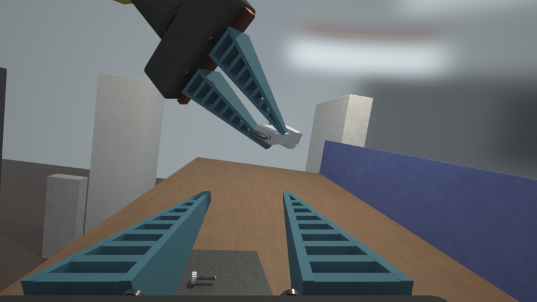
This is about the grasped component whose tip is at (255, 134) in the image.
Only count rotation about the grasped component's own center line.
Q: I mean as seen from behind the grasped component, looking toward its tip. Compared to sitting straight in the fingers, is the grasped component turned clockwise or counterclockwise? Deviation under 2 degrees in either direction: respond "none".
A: clockwise

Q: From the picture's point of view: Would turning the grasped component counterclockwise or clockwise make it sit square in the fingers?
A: clockwise
